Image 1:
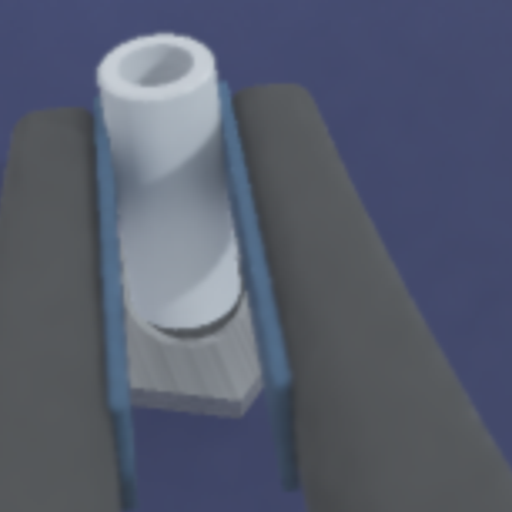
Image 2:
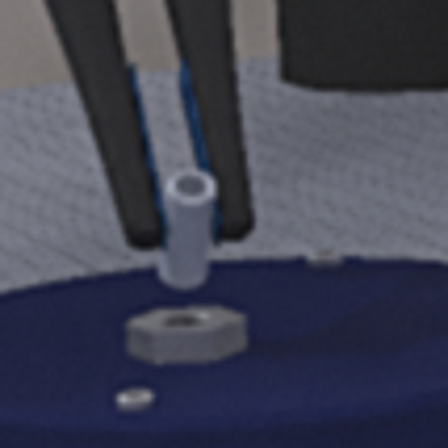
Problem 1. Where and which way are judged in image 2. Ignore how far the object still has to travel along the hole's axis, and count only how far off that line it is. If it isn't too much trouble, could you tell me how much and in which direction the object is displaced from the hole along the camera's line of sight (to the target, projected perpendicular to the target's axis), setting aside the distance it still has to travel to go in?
2.9 mm away from the camera
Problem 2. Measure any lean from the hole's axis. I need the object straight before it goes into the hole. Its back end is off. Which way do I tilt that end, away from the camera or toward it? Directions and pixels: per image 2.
Away from the camera.
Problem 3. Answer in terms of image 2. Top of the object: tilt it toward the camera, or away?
Away
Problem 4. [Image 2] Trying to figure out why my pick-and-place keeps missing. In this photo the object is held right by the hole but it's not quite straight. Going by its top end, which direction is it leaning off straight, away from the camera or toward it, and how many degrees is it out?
Toward the camera, 33°
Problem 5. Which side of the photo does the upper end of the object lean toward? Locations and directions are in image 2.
The right.
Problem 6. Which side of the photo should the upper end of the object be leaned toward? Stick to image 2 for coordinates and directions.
The left.
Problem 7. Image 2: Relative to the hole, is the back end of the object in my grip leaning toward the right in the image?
Yes
